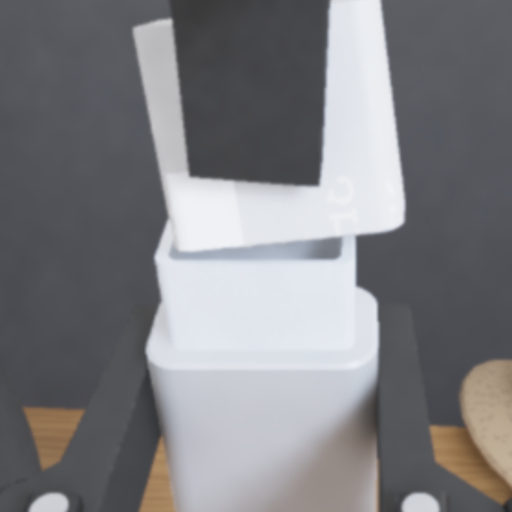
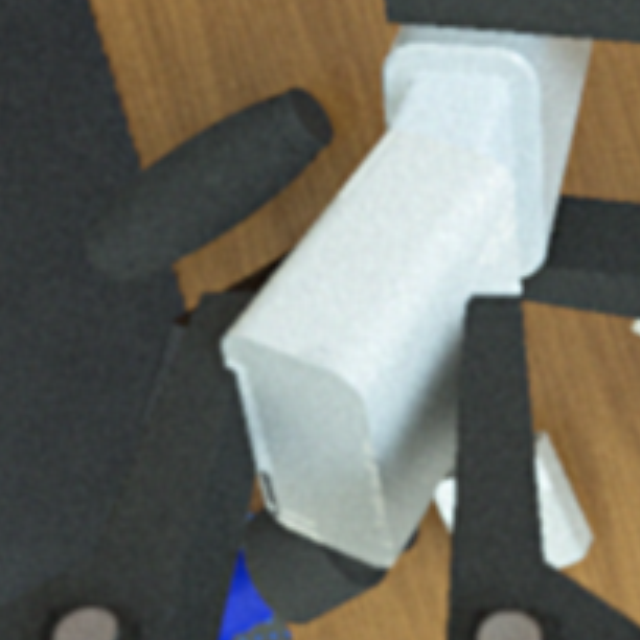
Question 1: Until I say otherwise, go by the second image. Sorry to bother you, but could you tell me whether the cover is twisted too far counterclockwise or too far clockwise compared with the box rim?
Clockwise

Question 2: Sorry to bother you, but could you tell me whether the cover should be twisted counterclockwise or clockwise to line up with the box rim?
Counterclockwise

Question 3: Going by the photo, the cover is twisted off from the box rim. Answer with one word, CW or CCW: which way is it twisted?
CW

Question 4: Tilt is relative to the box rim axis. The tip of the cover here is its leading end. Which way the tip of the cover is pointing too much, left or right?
It points too much to the right.

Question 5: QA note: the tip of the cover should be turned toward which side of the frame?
Left

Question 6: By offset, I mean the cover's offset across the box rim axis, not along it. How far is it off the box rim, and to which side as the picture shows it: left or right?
1.9 mm to the right

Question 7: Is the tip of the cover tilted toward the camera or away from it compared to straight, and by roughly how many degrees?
Toward the camera, 12.3°

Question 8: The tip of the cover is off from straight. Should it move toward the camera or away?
away

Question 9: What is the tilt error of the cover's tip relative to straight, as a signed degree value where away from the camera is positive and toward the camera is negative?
-12.3°

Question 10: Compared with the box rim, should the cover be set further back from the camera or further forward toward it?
Further back

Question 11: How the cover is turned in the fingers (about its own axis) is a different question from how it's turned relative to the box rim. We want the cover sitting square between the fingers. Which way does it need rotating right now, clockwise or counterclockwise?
It needs rotating clockwise, by 3.0°.

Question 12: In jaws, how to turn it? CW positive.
+3.0°

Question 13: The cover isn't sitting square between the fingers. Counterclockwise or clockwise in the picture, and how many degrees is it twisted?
Counterclockwise, 3.0°
